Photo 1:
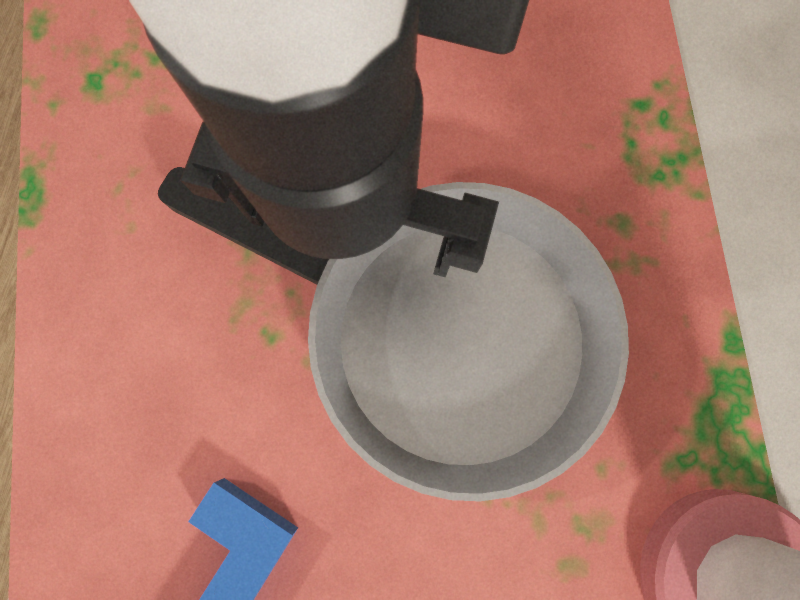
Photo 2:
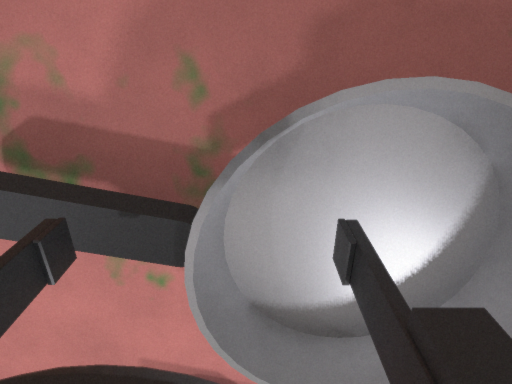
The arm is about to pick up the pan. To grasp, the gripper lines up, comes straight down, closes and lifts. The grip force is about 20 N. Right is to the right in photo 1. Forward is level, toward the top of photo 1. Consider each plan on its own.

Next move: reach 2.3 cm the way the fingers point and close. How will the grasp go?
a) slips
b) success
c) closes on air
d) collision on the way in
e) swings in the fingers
d

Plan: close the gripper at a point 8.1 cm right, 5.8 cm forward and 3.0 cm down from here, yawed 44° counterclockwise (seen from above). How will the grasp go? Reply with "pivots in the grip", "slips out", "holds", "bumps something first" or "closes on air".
bumps something first

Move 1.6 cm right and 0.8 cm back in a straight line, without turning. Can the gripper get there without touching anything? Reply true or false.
true
